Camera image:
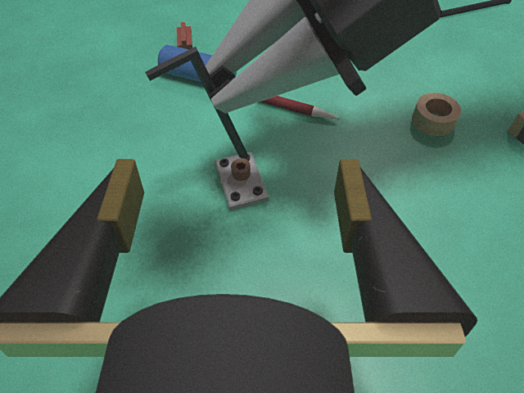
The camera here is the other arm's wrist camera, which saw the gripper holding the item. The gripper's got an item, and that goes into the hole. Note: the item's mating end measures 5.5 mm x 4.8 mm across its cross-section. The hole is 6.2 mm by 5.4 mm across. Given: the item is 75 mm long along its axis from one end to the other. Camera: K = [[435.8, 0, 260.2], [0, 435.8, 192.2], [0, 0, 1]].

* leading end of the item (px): (243, 155)
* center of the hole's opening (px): (240, 165)
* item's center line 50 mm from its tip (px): (210, 89)
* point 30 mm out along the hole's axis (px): (237, 132)
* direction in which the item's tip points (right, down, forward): [0.32, 0.65, 0.69]
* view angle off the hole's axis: 40°
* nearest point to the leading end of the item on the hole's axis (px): (239, 156)
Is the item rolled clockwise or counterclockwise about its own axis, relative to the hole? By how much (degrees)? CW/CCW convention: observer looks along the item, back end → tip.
Hard to tell from this view: probably between 8° clockwise and 27° counterclockwise. A closer look or another angle would help.
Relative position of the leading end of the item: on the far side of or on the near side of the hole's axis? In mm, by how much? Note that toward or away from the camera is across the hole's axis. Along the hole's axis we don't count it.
far side, 0.2 mm
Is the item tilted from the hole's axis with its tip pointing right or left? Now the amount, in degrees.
right, 17°
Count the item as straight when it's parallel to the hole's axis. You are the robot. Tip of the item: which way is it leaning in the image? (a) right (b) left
a
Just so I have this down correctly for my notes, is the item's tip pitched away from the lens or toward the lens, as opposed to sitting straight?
Toward
